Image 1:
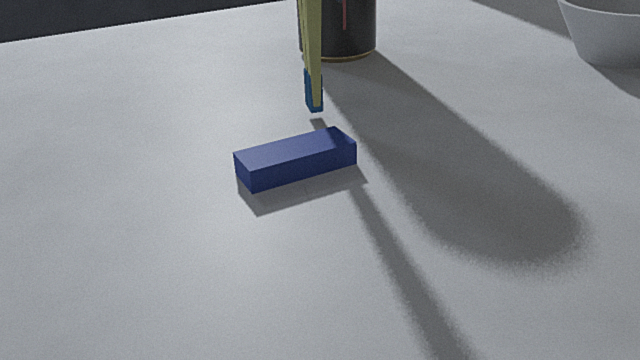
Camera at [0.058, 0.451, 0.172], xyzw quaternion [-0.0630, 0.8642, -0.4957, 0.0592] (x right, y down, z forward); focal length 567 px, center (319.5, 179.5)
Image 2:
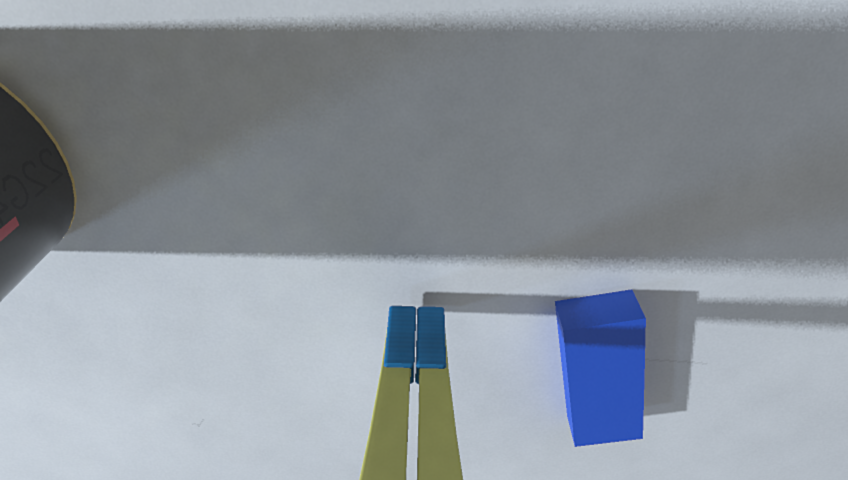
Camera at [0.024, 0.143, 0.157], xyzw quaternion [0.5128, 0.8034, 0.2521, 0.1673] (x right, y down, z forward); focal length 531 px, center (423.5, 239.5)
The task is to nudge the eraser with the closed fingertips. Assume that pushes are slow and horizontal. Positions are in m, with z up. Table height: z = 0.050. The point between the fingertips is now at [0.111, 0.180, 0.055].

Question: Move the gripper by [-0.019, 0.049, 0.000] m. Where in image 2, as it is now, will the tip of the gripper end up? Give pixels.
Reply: [617, 325]

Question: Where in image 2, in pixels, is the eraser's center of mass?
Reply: [601, 373]

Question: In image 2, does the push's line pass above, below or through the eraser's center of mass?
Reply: Above it

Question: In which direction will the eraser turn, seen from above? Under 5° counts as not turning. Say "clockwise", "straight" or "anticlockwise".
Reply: clockwise
